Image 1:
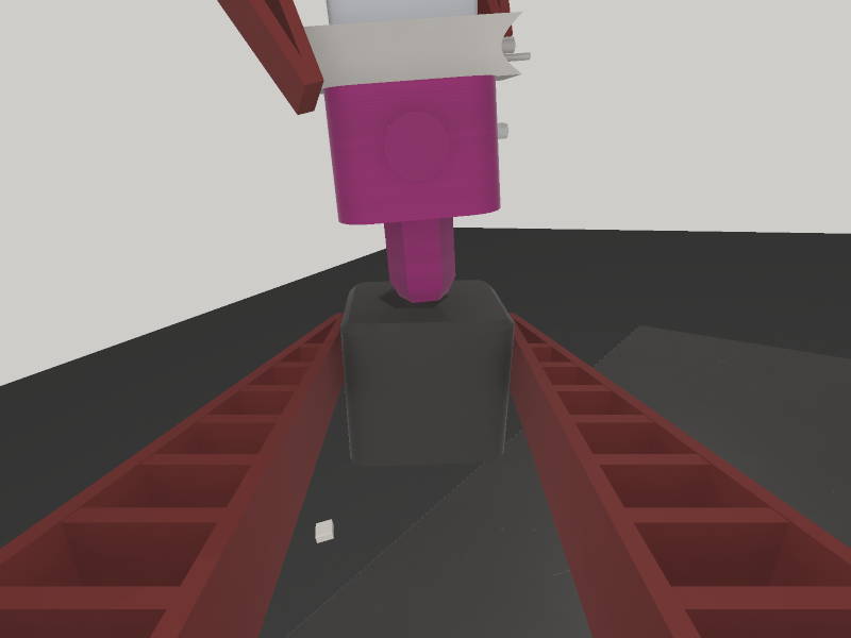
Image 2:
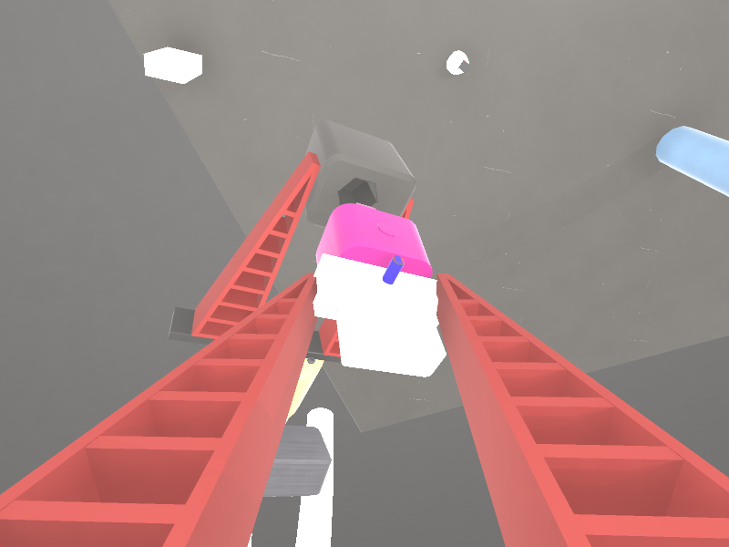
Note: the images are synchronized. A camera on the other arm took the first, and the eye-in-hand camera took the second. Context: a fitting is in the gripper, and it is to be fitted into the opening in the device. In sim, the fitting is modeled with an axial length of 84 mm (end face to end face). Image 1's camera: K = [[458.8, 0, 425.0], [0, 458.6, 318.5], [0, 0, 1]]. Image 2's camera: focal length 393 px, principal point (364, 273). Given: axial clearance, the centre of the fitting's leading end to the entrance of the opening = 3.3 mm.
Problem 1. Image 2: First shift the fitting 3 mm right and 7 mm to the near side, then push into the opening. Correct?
Not yet. Tilt the fitting's tail end 4° right and 2° to the far side, pivoting on its tip. Then make that move, and slide it straight in.

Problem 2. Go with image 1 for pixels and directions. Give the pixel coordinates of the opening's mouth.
(412, 296)

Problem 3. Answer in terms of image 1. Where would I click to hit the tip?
(424, 293)

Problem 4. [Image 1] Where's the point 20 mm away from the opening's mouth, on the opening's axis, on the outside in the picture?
(412, 227)

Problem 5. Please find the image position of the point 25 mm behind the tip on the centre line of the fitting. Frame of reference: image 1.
(416, 200)

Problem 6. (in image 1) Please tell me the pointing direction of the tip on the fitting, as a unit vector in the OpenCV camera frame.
[0.07, 0.91, 0.41]

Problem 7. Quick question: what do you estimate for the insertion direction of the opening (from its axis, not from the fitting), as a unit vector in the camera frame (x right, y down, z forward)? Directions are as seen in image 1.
[0.00, 0.92, 0.39]

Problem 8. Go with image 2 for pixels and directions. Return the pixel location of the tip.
(359, 215)

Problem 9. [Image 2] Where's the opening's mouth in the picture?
(358, 197)

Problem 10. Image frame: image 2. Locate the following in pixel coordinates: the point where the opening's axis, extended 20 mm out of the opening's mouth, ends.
(367, 220)

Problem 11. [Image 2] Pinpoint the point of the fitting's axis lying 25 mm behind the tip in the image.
(367, 246)

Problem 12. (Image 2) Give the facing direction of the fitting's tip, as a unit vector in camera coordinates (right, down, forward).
[-0.14, -0.63, 0.76]

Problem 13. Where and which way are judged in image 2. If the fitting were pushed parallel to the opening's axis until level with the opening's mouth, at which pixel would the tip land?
(357, 211)

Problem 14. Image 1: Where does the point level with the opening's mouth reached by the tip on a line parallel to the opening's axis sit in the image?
(424, 305)

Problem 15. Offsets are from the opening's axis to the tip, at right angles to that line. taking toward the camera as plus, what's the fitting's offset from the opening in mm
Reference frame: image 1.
+7 mm

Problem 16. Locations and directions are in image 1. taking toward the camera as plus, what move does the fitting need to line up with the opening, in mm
-7 mm
